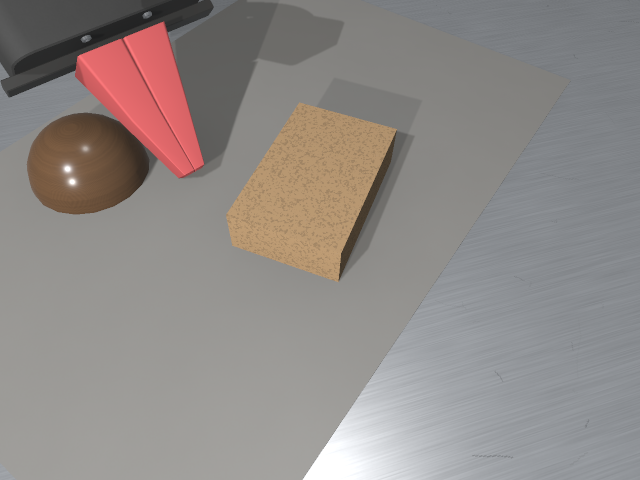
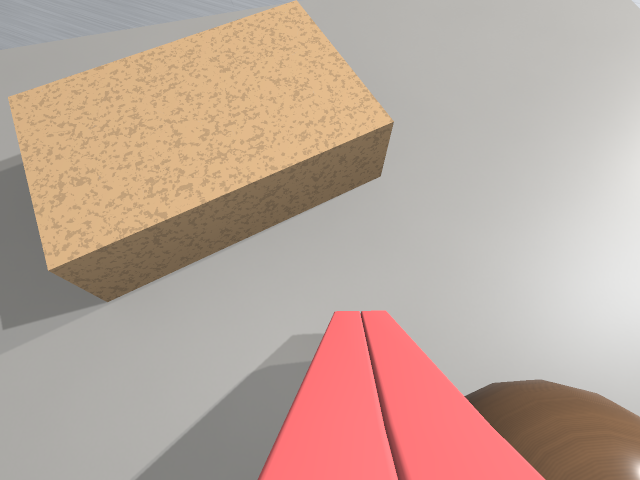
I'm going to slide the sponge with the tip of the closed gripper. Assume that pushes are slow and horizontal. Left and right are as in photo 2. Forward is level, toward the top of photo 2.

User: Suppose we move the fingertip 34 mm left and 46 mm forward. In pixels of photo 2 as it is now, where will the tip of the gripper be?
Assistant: [245, 188]

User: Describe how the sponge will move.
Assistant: It slides along with almost no turn.
